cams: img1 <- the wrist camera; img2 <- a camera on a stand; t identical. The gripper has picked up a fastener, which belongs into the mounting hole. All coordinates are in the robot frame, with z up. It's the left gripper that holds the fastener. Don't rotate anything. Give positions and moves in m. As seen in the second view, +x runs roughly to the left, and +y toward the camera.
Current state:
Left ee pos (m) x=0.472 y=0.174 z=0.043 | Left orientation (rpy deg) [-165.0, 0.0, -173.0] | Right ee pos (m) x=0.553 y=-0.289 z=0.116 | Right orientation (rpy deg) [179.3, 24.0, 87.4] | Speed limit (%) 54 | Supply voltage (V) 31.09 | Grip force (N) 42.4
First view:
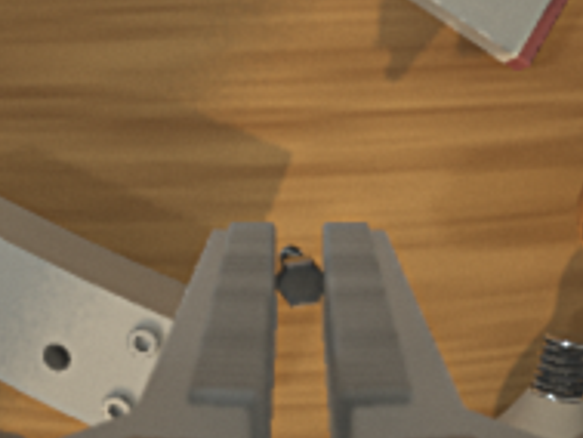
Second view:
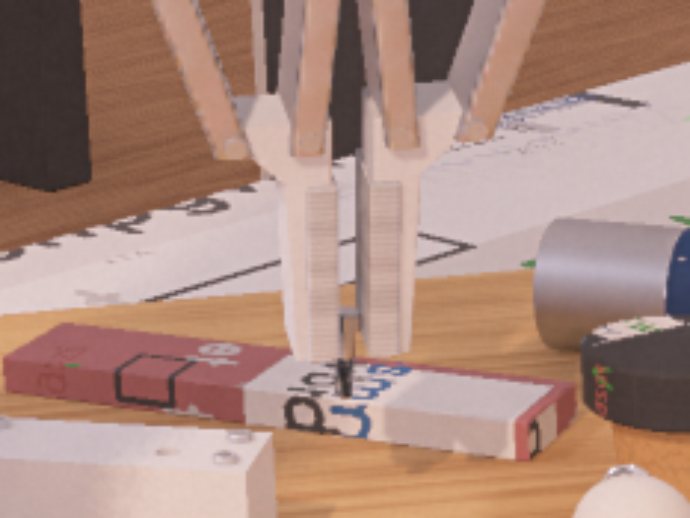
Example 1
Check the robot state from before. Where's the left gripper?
x=0.472 y=0.174 z=0.043
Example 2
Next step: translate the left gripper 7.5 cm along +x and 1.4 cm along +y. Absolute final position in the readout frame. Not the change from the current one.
x=0.547 y=0.188 z=0.043
